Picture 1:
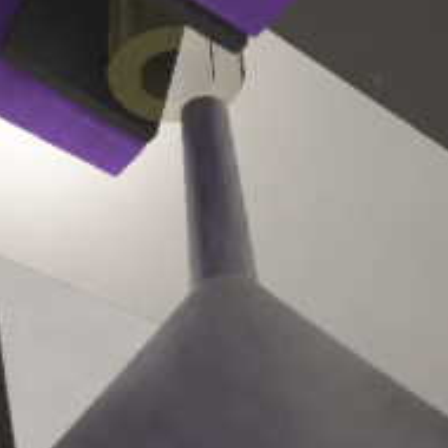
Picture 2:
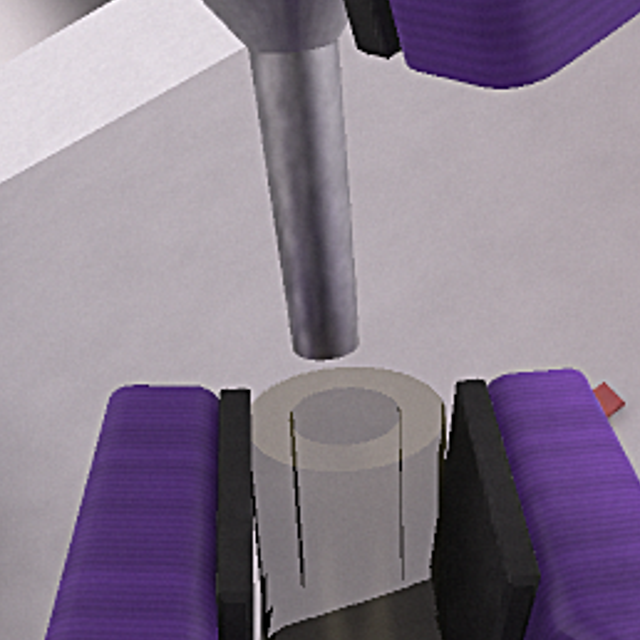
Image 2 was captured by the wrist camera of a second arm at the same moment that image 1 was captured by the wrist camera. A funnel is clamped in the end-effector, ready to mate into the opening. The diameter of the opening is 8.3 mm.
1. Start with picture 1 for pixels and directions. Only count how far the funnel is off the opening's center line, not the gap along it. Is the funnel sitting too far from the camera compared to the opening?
Yes
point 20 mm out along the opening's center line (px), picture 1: [181, 224]
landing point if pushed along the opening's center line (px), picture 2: [329, 398]
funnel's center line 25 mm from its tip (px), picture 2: [290, 19]
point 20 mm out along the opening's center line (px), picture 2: [331, 165]
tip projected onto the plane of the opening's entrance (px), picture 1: [202, 80]
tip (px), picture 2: [326, 344]
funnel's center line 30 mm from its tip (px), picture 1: [232, 356]
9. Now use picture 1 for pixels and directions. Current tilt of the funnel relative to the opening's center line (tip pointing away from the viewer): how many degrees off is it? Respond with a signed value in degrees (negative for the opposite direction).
1.3
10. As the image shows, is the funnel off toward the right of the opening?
Yes
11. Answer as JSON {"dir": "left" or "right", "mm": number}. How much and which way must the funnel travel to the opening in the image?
{"dir": "left", "mm": 3}
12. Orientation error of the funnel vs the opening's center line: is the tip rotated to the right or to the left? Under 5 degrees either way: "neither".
neither
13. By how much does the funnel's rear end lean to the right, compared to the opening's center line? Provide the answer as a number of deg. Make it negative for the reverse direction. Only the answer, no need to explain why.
2.3
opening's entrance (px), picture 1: [176, 77]
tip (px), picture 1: [204, 112]
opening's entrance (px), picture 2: [345, 415]
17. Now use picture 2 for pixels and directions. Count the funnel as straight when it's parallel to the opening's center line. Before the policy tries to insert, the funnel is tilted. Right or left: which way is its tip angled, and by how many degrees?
Right, 2.4 degrees
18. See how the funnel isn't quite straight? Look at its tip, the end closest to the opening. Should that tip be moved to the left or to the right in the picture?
Left
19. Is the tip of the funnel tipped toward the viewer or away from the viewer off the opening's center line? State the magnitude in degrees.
toward, 1.0 degrees
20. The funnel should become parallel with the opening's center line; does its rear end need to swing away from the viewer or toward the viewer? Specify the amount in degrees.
toward, 1.0 degrees
